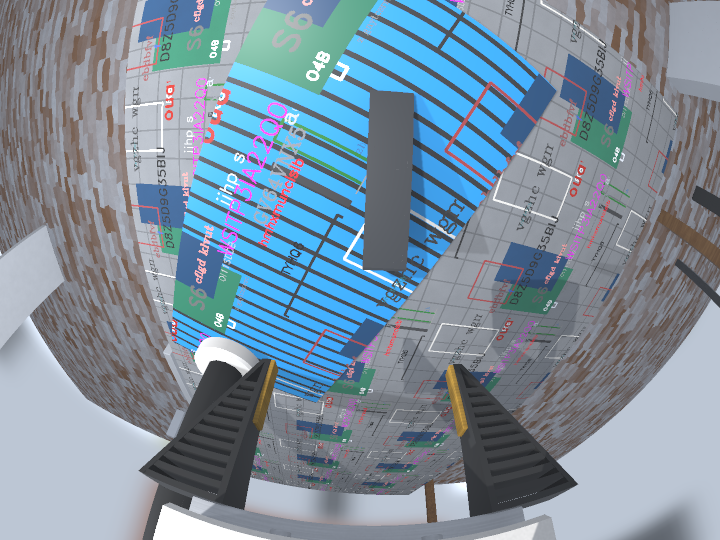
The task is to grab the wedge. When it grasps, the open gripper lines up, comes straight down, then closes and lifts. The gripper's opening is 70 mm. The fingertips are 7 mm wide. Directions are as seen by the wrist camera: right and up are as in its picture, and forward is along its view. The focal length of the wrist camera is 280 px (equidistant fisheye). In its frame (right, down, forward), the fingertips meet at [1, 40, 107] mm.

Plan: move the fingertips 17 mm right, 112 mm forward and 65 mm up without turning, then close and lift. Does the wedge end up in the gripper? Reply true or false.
true

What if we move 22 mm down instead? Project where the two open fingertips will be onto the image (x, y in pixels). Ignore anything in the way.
[281, 411] and [442, 415]

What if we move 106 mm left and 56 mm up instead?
[104, 238] and [197, 234]
